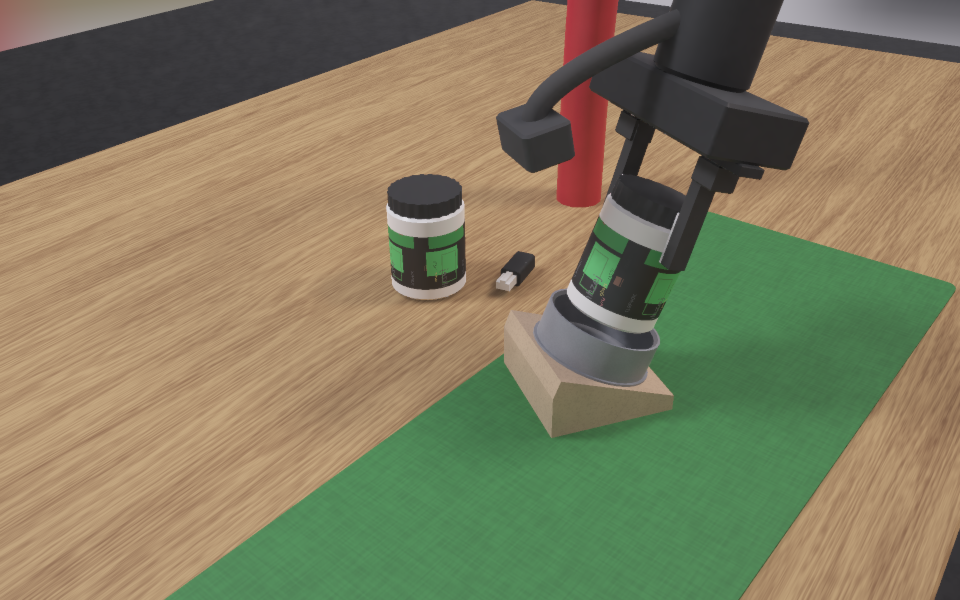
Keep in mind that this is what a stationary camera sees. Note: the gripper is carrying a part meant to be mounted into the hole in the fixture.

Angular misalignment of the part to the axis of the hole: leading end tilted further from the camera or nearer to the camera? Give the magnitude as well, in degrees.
0.0 deg
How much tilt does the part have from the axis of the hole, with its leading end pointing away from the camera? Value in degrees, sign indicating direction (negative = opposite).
0.0
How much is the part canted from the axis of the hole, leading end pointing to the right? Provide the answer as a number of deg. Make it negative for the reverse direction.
0.0
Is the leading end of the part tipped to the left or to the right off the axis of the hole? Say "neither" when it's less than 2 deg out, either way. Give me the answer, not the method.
neither
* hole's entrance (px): [605, 318]
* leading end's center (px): [609, 309]
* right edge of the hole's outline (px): [654, 340]
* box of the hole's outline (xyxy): [555, 291, 654, 347]
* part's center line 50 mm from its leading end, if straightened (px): [640, 241]
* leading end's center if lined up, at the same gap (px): [609, 309]
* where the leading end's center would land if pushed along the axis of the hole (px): [605, 318]
